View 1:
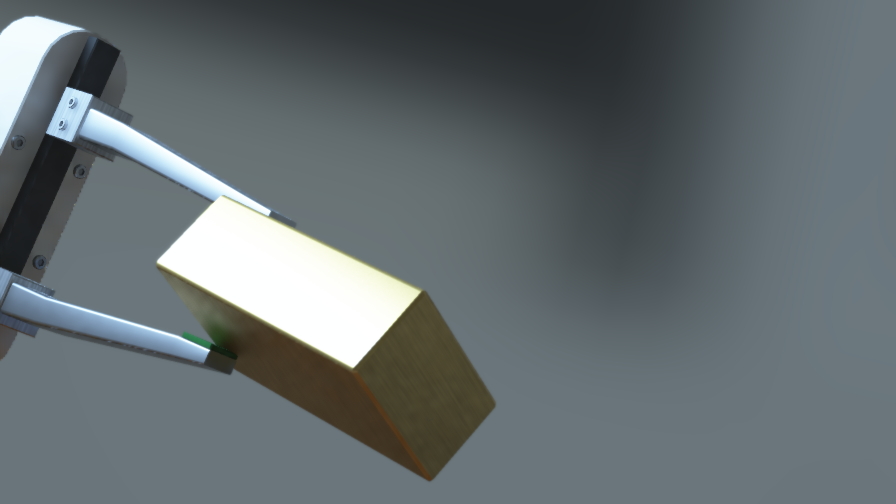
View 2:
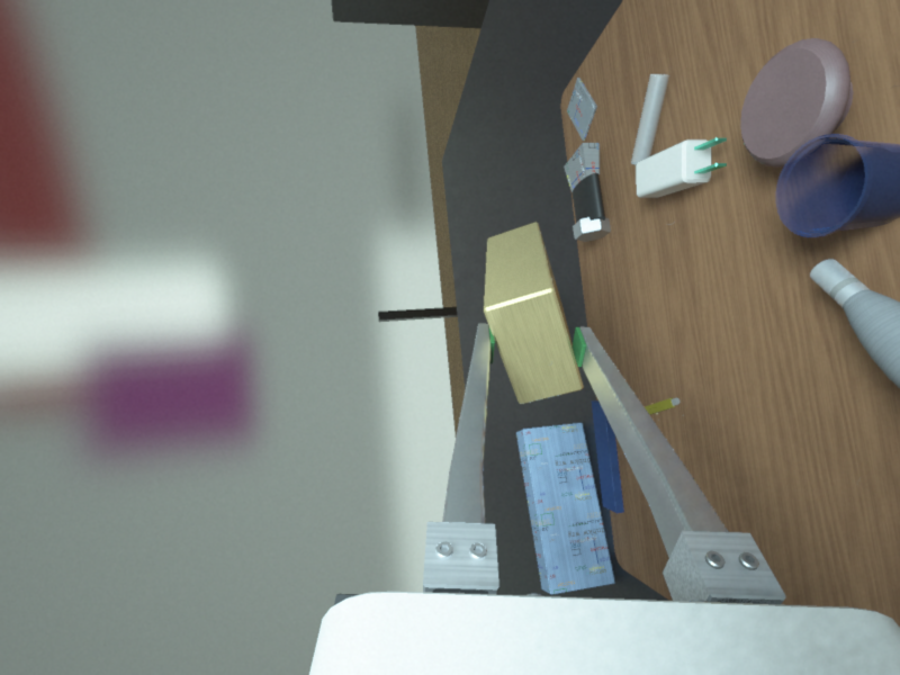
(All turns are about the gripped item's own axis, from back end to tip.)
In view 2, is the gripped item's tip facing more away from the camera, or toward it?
Away
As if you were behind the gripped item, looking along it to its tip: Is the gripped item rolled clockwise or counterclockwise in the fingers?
Counterclockwise
